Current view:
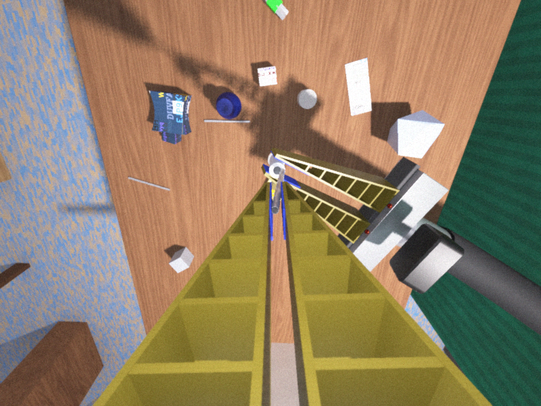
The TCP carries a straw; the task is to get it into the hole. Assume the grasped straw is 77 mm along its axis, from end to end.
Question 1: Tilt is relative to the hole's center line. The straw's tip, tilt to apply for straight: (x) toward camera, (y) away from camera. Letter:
x
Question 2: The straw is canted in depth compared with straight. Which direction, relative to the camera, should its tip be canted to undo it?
Toward the camera
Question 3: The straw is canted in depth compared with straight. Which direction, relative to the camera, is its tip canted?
Away from the camera
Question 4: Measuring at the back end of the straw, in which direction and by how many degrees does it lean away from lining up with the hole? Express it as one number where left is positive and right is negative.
+5°
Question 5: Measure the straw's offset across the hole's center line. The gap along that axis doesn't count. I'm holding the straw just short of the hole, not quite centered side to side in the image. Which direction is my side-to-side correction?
Leftward.
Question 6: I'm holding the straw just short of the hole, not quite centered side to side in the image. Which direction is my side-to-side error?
Rightward.
